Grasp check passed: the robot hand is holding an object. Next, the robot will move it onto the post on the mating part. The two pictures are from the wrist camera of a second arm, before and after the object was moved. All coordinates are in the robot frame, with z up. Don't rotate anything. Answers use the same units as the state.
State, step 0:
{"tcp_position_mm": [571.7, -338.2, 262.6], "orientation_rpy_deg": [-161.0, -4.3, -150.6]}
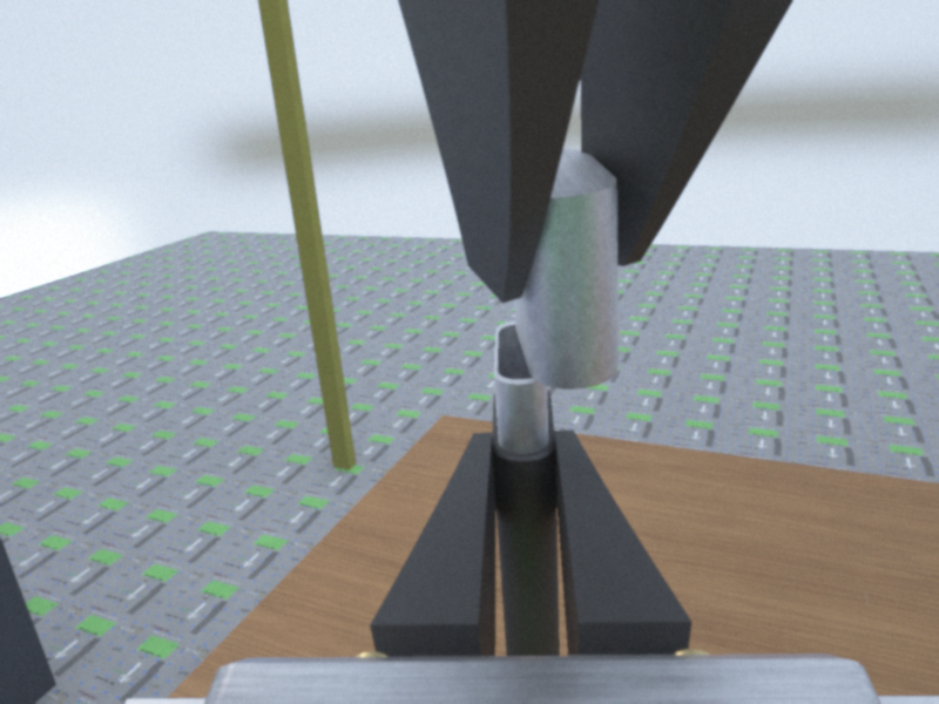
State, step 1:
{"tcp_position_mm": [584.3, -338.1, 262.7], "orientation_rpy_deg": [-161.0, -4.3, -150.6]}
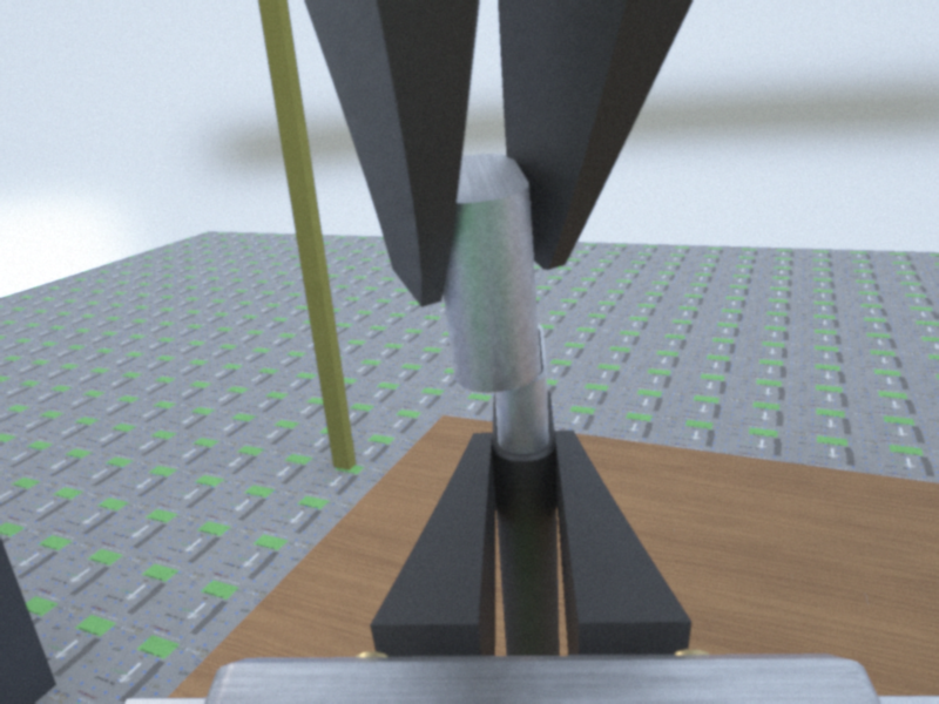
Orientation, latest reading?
[-161.0, -4.3, -150.6]
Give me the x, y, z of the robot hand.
[584.3, -338.1, 262.7]
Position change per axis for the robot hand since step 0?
[12.6, 0.1, 0.1]
